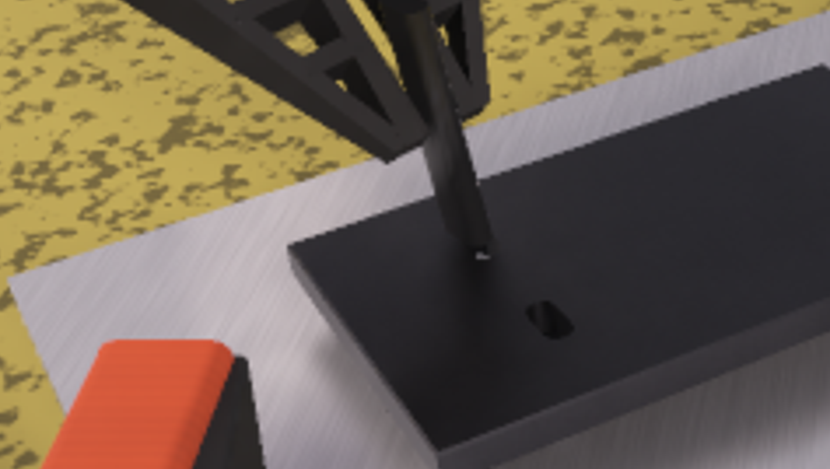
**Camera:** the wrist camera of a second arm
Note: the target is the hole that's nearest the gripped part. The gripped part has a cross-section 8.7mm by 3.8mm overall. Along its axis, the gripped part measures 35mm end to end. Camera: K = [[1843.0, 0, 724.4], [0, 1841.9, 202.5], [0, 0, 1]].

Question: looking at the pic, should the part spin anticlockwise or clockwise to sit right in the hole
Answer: clockwise
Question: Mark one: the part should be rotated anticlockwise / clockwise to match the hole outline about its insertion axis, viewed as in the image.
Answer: clockwise
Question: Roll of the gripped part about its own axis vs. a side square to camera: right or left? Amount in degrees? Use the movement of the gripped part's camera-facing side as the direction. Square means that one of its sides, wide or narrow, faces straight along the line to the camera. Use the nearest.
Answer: Right, 25 deg
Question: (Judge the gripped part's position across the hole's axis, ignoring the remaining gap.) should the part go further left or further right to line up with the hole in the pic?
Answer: further right
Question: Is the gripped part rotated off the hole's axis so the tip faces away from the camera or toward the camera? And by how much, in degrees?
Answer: Away, 1 deg
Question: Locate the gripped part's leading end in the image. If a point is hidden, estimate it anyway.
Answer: x=468, y=232
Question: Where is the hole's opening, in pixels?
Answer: x=478, y=240
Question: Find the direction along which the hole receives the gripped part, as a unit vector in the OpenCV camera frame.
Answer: [0.07, 0.85, 0.53]
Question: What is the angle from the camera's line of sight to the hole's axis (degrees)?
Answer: 58 deg
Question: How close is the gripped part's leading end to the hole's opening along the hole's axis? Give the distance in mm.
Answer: 1.8 mm
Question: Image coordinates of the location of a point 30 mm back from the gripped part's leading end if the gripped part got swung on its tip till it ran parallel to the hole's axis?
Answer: x=434, y=32
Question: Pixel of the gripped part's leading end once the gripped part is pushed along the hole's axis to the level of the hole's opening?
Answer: x=470, y=243
